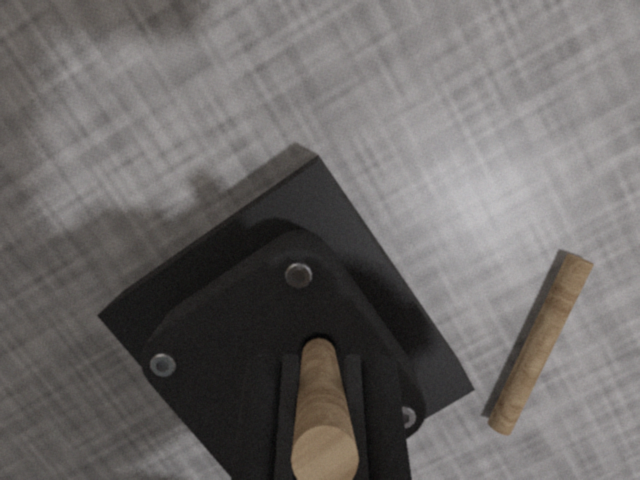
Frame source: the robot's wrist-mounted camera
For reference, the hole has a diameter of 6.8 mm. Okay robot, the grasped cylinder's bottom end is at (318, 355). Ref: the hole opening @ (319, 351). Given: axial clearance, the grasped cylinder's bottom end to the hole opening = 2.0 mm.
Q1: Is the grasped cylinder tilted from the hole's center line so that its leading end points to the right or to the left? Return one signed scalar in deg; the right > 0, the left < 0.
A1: -1

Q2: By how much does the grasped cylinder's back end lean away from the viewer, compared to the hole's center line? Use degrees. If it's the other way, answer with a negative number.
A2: -16

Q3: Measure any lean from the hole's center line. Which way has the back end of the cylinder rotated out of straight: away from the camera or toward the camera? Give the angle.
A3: Toward the camera, 16°
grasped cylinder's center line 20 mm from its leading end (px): (320, 382)
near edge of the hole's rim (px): (319, 334)
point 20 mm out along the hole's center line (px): (318, 412)
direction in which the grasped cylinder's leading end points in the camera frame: [-0.02, 0.04, 1.00]
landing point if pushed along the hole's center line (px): (318, 350)
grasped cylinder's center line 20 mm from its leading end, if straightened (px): (318, 419)
